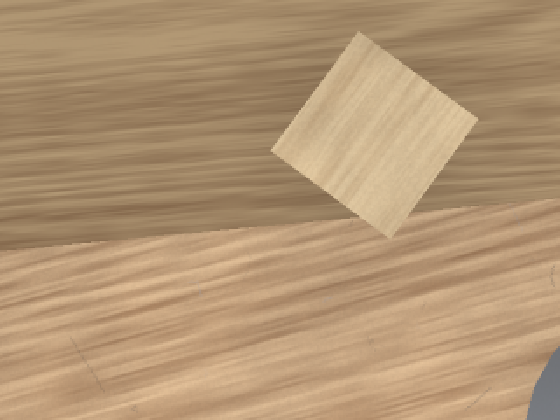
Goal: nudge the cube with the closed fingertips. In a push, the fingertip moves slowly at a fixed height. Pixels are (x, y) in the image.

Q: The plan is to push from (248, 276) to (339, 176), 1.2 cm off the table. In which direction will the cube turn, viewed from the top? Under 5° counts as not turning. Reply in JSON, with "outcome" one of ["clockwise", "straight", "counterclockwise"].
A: {"outcome": "straight"}
